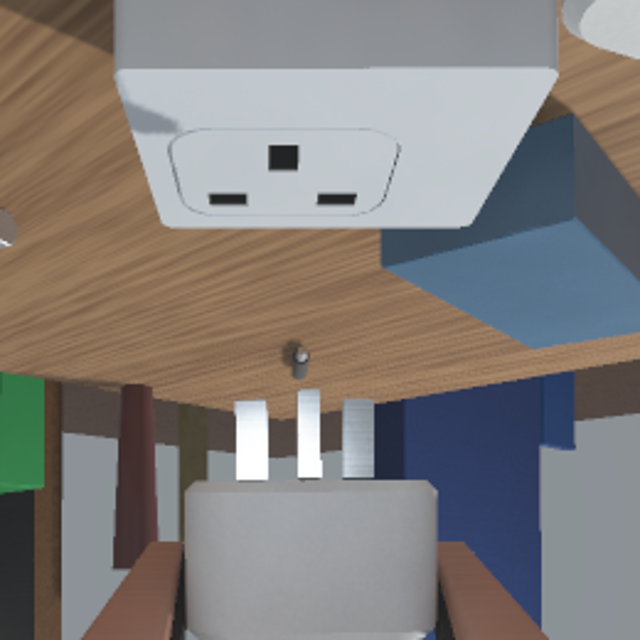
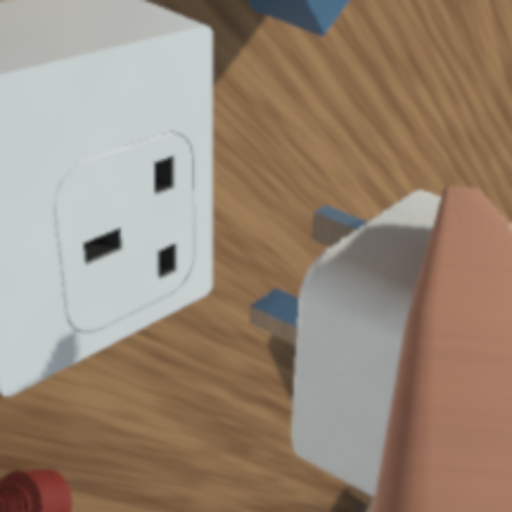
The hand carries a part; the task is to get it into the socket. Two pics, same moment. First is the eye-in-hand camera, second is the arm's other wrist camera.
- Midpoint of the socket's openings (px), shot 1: [283, 177]
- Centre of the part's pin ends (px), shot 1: [306, 394]
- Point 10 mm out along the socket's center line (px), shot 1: [283, 229]
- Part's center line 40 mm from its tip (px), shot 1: [307, 598]
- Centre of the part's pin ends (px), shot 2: [285, 287]
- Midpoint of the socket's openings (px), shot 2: [131, 234]
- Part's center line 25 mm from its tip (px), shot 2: [392, 337]
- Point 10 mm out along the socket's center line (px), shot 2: [163, 252]
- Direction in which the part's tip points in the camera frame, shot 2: [-0.85, -0.38, 0.37]
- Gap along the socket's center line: 41.0 mm
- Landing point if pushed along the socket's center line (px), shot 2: [145, 209]
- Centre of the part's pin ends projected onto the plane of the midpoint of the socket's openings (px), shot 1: [306, 186]

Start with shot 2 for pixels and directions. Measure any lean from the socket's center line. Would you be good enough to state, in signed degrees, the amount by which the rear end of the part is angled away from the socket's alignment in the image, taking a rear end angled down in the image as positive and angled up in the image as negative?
-4°

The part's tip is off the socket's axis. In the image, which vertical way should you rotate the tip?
Up

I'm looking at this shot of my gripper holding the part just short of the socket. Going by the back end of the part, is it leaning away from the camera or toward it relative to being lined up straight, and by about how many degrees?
Away from the camera, 4°

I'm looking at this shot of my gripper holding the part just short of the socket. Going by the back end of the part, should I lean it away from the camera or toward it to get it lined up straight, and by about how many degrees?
Toward the camera, 4°

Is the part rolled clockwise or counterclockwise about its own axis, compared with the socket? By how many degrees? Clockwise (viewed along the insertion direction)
0°

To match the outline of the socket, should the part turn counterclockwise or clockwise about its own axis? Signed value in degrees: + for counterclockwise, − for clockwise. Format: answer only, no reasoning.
0
